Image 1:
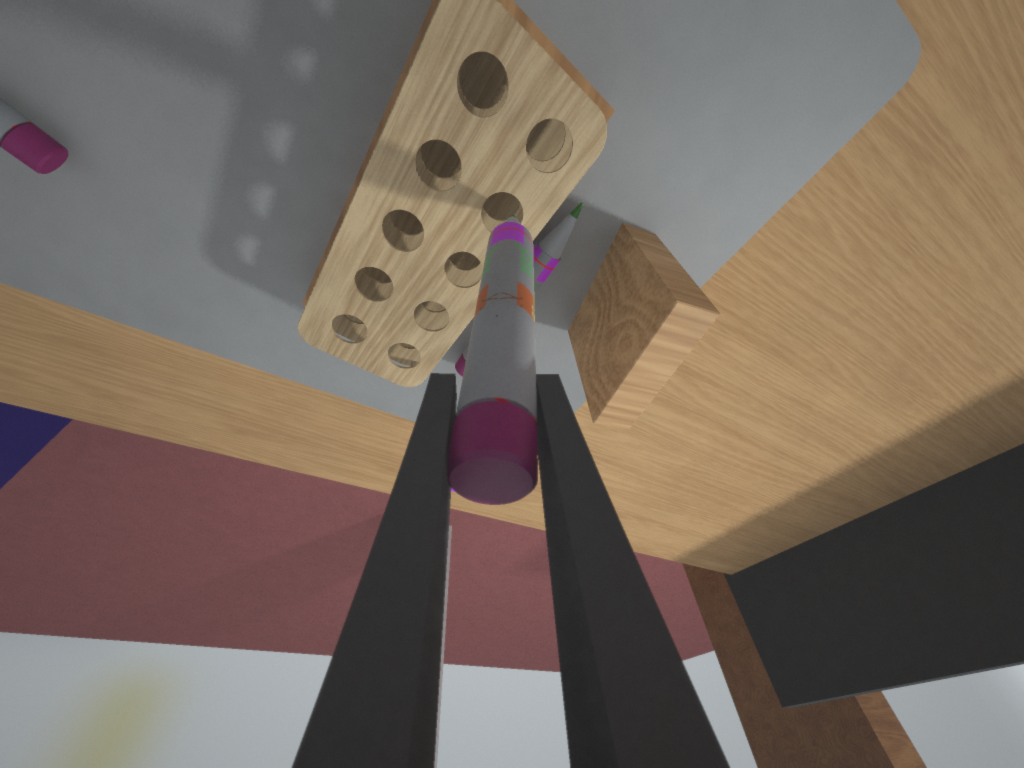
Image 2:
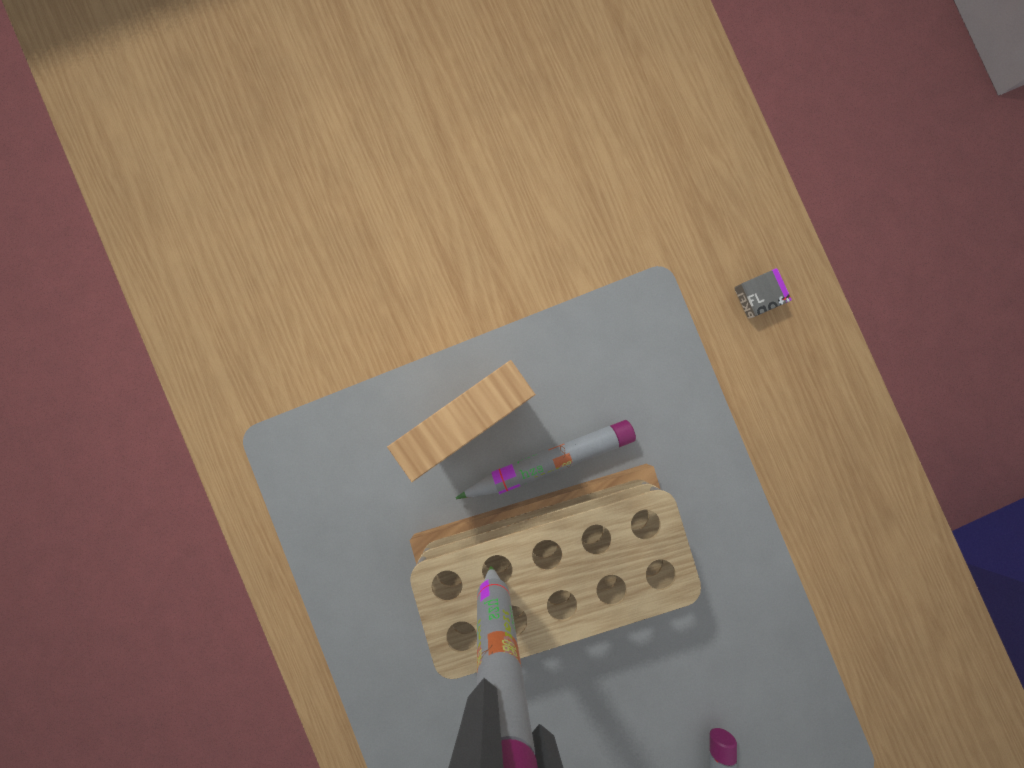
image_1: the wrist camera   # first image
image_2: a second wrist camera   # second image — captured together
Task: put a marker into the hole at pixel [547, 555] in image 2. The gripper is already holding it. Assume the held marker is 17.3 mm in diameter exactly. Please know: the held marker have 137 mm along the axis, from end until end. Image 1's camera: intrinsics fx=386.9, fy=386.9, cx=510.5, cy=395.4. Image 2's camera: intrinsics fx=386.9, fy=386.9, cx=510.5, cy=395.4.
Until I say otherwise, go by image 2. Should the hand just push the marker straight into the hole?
No. Swing the marker's back end 3 degrees left and 3 degrees towards the camera, pivoting on its leading end. Move the marker 35 mm right and 2 mm towards the camera. Then slide it straight in.

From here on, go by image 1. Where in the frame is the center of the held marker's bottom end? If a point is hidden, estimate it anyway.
(513, 216)

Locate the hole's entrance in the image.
(463, 270)

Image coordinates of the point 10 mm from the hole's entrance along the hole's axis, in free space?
(462, 280)

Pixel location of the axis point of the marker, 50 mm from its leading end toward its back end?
(508, 267)

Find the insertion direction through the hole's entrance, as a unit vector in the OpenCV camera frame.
[-0.05, -0.69, 0.72]

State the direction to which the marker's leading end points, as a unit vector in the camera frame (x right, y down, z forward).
[0.03, -0.69, 0.72]

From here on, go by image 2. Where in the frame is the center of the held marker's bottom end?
(491, 567)

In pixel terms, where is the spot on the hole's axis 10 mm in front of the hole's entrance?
(549, 561)

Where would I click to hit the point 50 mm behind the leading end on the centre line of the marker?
(495, 616)

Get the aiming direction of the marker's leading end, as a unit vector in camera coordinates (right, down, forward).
[-0.09, -0.02, 1.00]

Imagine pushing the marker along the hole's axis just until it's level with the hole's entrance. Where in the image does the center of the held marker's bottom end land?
(491, 566)

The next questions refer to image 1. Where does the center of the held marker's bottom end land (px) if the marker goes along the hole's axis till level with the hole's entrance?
(512, 214)

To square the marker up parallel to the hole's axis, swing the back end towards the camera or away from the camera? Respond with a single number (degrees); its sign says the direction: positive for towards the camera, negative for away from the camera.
0
